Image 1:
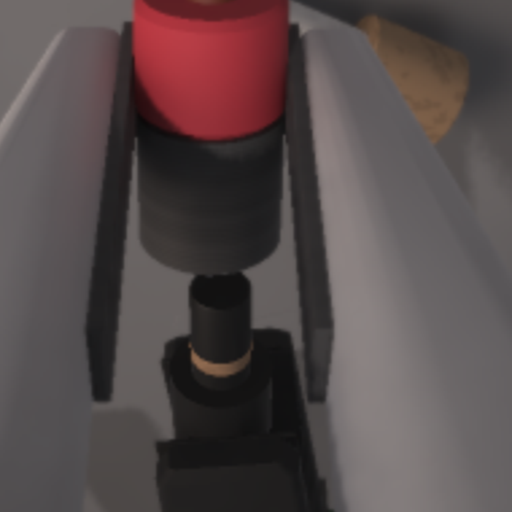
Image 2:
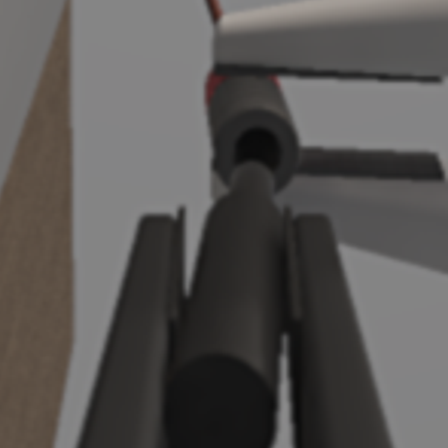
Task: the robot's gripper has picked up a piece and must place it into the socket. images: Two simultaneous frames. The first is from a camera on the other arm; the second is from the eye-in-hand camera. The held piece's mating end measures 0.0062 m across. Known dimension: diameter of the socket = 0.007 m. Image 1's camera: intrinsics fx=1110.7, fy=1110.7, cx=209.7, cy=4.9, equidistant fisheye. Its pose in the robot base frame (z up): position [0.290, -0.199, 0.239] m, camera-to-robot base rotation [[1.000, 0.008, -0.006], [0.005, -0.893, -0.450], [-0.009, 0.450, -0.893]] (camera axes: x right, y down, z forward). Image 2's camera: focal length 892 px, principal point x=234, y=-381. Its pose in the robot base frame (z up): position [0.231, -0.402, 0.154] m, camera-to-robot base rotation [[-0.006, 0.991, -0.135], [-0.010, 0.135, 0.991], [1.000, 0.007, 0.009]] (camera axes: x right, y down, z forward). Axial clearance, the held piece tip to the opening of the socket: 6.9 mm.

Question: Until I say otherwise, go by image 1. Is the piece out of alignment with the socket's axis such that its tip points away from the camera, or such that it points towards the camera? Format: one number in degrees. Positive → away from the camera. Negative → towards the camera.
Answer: -10

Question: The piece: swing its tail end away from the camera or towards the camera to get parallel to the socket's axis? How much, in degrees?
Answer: Towards, 10 degrees

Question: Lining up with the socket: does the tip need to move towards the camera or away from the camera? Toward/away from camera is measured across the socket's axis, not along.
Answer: Towards

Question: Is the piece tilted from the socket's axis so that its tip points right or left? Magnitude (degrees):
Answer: Left, 1 degree

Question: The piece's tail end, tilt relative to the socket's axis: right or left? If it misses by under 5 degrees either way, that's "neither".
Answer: neither
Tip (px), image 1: x=220, y=287
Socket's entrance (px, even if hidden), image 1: x=209, y=236
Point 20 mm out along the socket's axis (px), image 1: x=208, y=397
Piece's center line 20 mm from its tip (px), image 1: x=221, y=409
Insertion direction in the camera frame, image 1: [0.01, -0.93, -0.38]
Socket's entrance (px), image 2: x=257, y=153
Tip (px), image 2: x=252, y=184
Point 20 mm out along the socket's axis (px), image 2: x=276, y=227
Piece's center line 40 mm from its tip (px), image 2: x=221, y=403
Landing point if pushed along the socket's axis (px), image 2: x=247, y=161
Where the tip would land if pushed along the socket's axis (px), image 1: x=221, y=228
